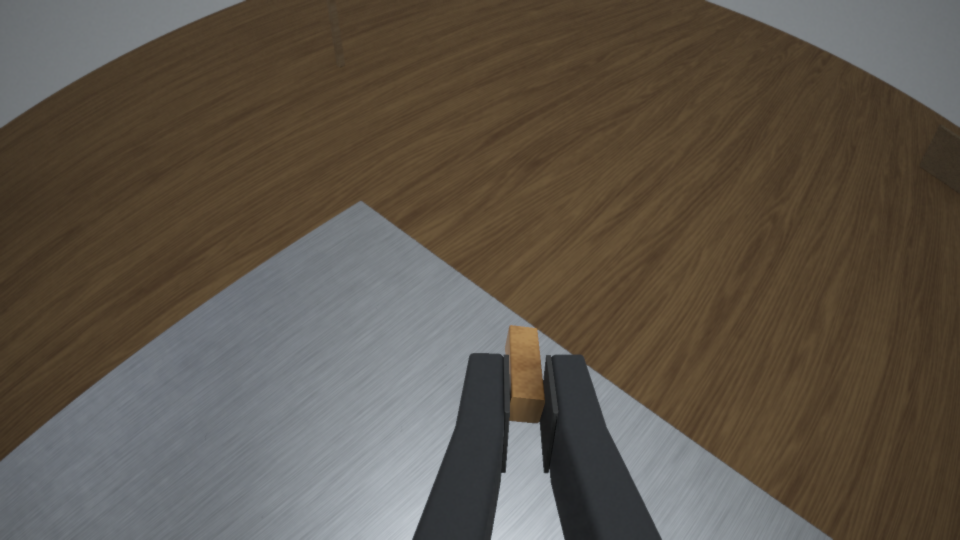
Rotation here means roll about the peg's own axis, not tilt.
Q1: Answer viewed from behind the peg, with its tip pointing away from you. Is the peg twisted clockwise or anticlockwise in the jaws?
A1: clockwise

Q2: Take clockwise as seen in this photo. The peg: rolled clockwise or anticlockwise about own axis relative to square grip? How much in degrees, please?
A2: 7° clockwise

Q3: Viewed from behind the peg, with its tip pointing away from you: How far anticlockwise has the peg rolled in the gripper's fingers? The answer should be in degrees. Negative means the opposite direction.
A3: -7
